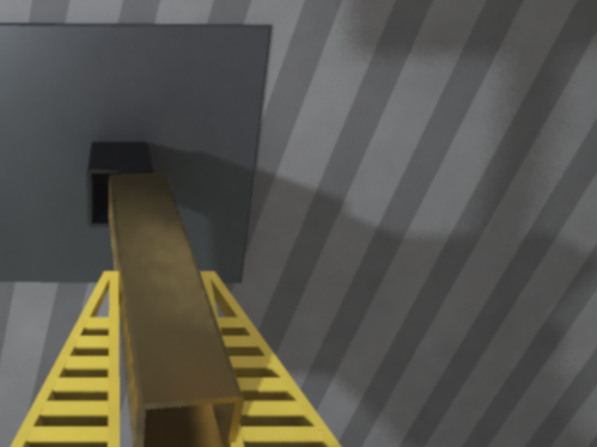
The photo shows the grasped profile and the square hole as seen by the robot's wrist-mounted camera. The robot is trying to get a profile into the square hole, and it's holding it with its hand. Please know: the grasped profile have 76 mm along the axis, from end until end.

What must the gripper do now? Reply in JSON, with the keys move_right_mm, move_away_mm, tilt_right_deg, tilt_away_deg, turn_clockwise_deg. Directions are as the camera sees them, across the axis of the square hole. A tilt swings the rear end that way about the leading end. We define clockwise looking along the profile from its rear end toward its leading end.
{"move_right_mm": -6.2, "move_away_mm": 1.8, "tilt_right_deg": -4, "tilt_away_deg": -7, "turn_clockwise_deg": 0}
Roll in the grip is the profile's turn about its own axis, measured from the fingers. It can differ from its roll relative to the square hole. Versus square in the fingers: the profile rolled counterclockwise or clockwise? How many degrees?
0°
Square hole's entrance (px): [120, 199]
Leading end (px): [137, 197]
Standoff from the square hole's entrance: 2.7 mm
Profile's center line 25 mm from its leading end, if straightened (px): [141, 239]
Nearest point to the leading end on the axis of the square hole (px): [120, 203]
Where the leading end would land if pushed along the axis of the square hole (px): [137, 193]
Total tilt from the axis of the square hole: 8°
